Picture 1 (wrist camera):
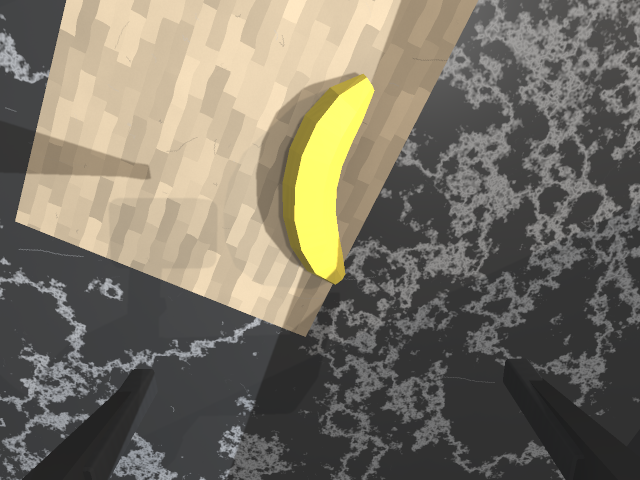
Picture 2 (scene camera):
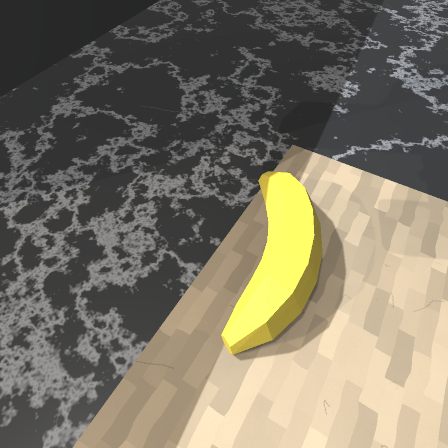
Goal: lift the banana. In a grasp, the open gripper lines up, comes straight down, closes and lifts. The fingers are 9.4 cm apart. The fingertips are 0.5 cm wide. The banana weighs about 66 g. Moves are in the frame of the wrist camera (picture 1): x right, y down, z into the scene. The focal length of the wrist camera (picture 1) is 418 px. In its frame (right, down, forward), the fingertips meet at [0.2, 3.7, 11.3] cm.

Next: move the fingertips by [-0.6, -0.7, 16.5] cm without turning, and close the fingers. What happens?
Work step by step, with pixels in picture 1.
Open fingertips: [243, 286] and [384, 282]
Their height above the table: 0.8 cm
Way in: clear.
The fingers overlap it by 0.3 cm from their tips.
They only catch its edge, so the first finger pushes it aside.
Answer: A finger catches its edge, and pushes it aside.

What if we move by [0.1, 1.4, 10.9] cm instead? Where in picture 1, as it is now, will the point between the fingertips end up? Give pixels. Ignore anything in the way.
[326, 334]

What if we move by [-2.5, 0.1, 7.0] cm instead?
[268, 326]

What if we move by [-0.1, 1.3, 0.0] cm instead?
[325, 424]

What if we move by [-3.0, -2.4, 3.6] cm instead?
[243, 275]

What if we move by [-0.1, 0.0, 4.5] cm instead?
[324, 337]

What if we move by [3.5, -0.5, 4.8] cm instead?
[416, 320]

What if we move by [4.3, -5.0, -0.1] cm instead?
[488, 189]
